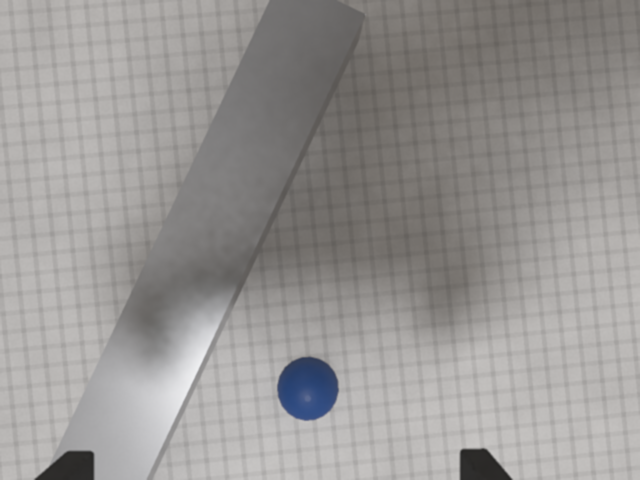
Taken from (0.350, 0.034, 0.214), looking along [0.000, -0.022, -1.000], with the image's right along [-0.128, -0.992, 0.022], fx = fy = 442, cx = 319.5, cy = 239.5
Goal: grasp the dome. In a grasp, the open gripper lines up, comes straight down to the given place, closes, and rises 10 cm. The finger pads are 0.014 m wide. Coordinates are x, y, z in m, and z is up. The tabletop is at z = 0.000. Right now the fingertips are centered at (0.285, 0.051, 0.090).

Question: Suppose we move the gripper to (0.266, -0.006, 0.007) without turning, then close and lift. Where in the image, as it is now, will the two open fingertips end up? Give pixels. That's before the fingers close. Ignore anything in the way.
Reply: (307, 407) and (523, 406)

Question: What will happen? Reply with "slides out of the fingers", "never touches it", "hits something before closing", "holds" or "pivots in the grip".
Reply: hits something before closing

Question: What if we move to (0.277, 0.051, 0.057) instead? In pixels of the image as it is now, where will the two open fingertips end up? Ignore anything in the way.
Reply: (143, 452) and (431, 451)

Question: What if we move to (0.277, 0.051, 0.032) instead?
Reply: (166, 423) and (414, 422)

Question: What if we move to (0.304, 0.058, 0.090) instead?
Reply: (62, 416) and (427, 414)

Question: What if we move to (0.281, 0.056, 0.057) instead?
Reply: (128, 443) and (417, 441)

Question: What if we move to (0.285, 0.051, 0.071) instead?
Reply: (123, 447) and (439, 446)
